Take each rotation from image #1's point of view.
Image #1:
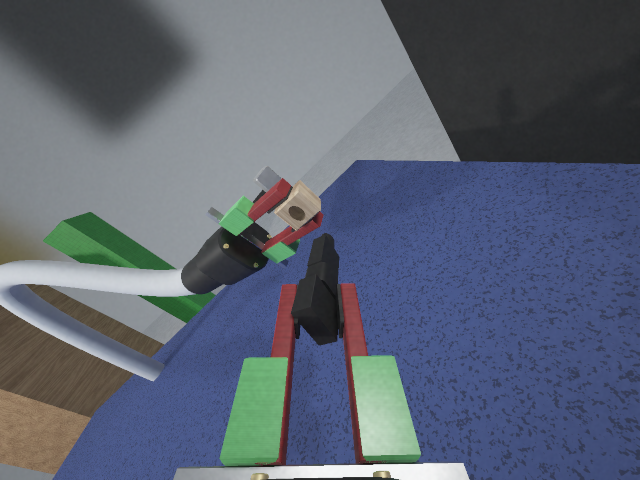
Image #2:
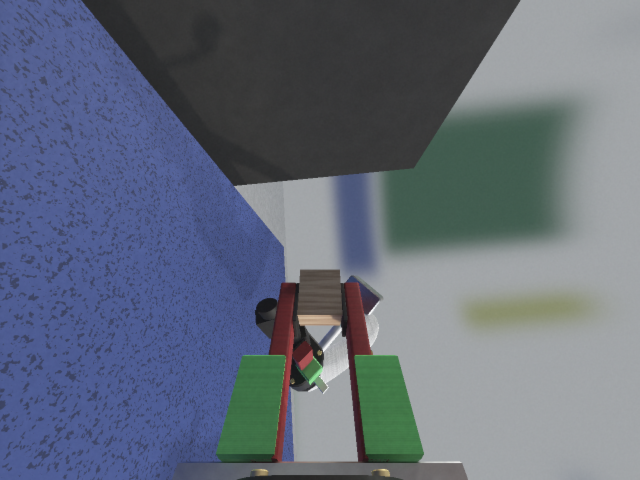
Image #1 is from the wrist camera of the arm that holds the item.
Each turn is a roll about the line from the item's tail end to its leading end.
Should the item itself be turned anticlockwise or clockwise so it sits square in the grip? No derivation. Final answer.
clockwise
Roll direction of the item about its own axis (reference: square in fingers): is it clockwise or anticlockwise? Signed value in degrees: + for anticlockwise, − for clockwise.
29.0
